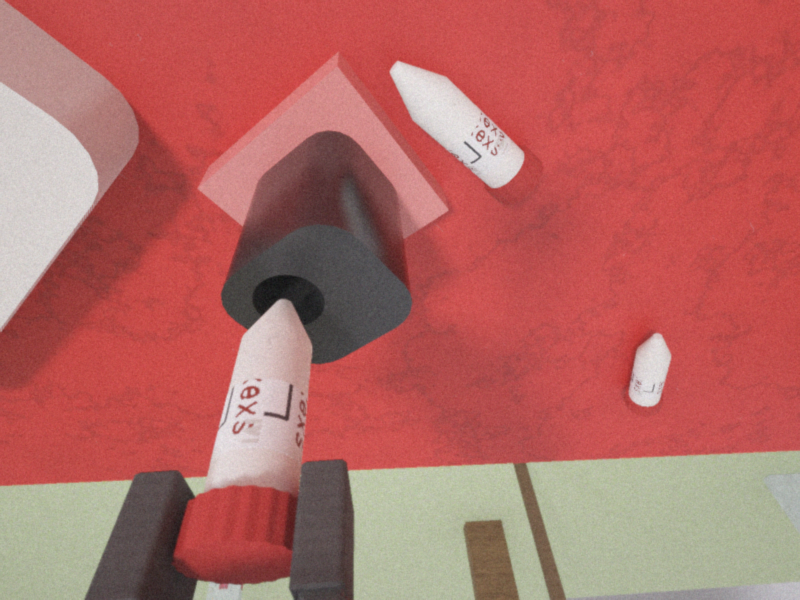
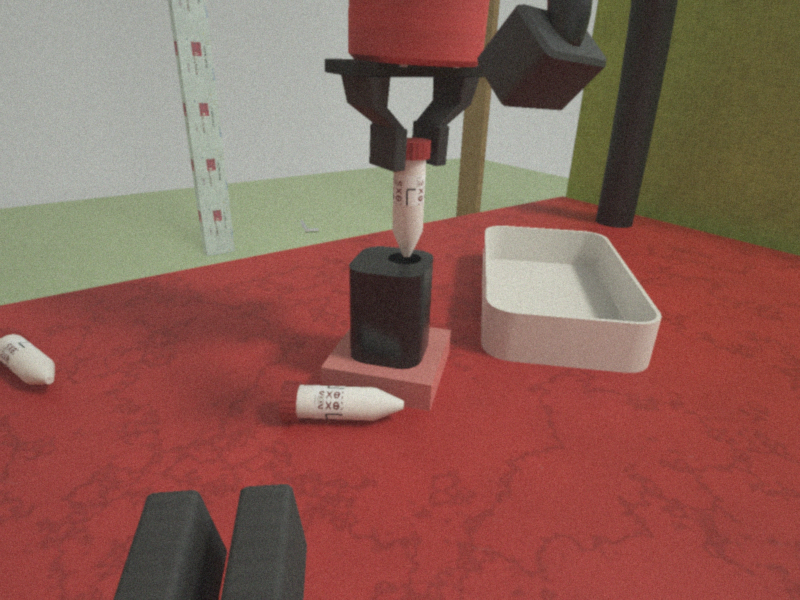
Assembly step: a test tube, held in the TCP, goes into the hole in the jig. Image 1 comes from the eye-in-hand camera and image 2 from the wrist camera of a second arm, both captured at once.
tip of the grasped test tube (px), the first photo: (284, 305)
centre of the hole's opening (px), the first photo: (288, 302)
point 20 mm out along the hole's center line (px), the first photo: (280, 357)
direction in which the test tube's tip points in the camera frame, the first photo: [-0.07, -0.67, 0.74]
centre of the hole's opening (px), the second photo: (404, 258)
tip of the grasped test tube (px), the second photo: (406, 255)
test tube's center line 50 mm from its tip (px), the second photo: (409, 168)
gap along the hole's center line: 1.3 mm
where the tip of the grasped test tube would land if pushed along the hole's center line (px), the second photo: (406, 258)
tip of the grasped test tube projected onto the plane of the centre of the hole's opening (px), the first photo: (284, 301)
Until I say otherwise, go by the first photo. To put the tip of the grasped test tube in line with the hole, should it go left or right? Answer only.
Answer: right
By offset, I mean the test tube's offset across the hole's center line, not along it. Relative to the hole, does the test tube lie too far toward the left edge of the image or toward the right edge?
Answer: It lies too far toward the left edge.
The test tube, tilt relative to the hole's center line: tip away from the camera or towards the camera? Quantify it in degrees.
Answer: 0°
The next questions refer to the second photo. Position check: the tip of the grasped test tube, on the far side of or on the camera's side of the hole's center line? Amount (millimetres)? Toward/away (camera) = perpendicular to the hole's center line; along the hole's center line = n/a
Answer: far side, 0.5 mm
